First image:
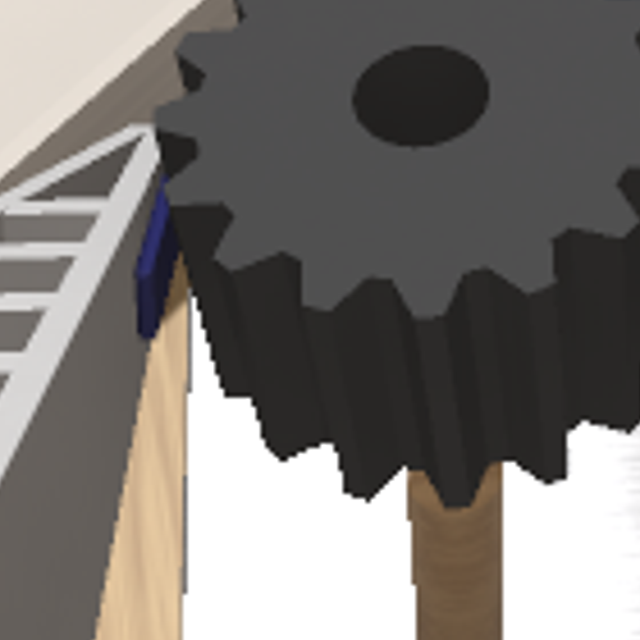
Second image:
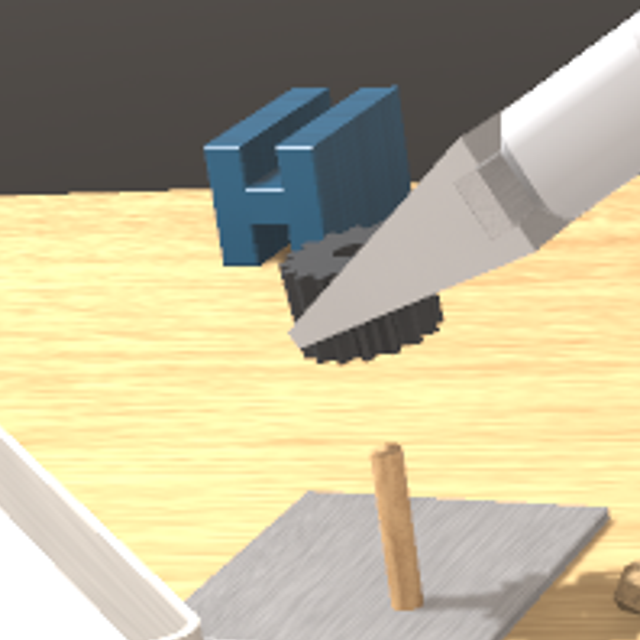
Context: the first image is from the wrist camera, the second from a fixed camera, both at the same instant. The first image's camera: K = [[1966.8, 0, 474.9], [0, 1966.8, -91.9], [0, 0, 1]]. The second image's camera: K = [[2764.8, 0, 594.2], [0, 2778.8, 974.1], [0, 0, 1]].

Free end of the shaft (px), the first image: (453, 468)
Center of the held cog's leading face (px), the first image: (448, 291)
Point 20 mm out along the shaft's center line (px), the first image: (449, 340)
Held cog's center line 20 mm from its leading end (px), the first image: (421, 99)
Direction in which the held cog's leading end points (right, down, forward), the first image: [0.08, 0.74, 0.67]
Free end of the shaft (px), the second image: (385, 449)
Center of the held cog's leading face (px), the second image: (372, 335)
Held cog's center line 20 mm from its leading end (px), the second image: (351, 252)
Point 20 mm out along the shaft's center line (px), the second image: (374, 368)
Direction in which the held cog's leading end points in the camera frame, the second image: [0.20, 0.82, 0.53]
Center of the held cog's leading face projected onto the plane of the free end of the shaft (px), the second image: (388, 450)
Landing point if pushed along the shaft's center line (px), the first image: (454, 477)
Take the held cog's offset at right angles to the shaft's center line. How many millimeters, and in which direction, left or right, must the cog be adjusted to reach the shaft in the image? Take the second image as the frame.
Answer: 0.7 mm, left
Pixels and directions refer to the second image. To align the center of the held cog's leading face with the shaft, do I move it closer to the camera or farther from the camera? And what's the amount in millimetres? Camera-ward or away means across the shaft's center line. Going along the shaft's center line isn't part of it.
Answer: Farther, 0.4 mm
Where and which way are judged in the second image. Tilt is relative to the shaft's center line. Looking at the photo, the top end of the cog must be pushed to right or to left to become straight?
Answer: right
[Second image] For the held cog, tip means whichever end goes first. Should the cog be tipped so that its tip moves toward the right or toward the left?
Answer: Its tip should move toward the left.
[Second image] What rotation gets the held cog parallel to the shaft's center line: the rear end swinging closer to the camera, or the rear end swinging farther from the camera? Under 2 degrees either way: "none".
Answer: none
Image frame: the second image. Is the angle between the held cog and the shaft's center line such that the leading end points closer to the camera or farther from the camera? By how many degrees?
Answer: Farther, 1 degree
